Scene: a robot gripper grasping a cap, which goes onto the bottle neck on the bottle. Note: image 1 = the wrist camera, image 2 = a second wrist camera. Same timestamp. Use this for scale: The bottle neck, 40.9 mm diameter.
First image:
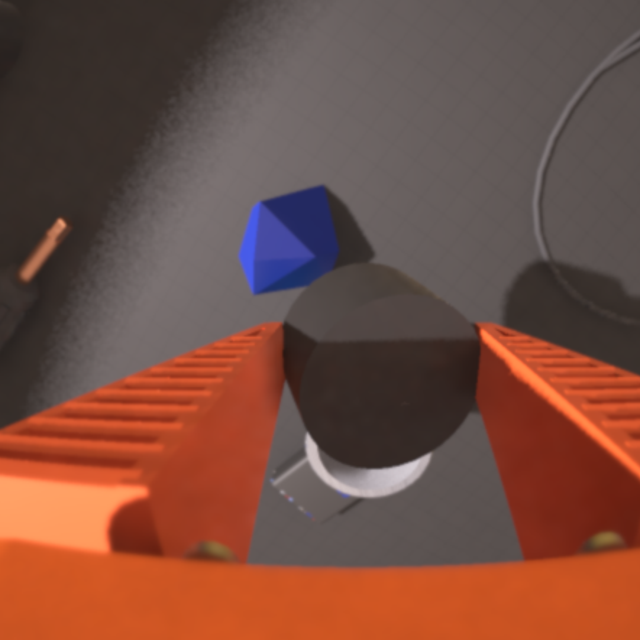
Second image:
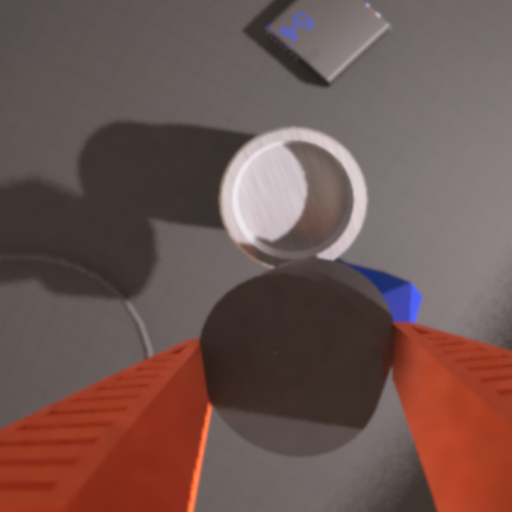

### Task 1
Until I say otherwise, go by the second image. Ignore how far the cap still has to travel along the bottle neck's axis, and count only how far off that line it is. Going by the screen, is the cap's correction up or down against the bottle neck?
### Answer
The correction is up on the screen.

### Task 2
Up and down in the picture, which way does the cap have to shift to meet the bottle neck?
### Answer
Up

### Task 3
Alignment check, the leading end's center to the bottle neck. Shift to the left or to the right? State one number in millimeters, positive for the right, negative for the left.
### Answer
-6

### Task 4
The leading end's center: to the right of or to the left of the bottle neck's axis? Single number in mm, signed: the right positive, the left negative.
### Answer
6

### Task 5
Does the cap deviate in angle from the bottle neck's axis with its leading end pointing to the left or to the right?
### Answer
right

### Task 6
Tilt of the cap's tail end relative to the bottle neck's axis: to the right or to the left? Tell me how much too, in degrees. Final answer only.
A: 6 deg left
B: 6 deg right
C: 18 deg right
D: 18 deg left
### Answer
D

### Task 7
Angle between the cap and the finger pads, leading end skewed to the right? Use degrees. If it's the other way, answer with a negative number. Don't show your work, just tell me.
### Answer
18

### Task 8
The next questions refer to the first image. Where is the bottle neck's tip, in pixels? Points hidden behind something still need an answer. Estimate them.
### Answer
[370, 447]

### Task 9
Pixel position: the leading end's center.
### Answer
[360, 342]

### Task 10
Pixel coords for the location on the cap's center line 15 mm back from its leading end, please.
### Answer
[378, 366]

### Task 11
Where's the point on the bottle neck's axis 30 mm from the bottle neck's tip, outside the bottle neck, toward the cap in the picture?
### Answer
[371, 507]

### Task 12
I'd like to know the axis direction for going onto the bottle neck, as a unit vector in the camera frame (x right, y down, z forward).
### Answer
[0.00, -0.38, 0.92]

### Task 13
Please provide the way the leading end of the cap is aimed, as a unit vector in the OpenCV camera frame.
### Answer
[-0.30, -0.41, 0.86]

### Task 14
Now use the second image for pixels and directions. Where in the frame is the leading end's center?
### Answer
[315, 337]

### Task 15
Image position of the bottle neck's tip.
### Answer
[293, 200]

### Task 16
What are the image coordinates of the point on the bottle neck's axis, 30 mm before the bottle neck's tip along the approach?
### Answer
[295, 206]

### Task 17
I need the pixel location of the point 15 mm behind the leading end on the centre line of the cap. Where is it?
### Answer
[300, 354]

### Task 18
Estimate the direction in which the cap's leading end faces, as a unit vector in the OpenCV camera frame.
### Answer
[0.31, -0.33, 0.89]

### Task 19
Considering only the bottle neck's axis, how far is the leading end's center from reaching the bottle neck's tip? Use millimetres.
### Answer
7 mm

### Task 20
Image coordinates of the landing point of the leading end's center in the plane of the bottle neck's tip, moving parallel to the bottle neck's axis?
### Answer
[314, 330]

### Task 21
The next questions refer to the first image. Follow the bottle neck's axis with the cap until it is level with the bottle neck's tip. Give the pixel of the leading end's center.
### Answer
[360, 334]

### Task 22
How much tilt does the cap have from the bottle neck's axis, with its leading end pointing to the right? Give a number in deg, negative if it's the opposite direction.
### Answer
-18

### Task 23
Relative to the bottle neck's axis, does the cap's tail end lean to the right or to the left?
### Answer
right
